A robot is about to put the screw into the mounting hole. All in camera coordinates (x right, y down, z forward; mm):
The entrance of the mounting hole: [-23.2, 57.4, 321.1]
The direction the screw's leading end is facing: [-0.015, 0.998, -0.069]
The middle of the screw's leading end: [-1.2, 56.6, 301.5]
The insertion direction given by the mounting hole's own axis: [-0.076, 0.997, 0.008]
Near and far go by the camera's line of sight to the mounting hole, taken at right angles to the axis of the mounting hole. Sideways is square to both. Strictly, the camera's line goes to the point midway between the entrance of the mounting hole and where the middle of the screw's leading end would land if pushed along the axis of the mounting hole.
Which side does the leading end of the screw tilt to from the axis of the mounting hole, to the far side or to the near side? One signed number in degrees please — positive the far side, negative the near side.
-4
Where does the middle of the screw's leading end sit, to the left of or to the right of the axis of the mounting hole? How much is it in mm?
Right, 21.4 mm
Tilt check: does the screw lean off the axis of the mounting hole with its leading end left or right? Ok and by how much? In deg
Right, 3°
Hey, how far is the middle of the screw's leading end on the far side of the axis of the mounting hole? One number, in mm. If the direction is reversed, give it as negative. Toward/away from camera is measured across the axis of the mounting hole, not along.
-20.0
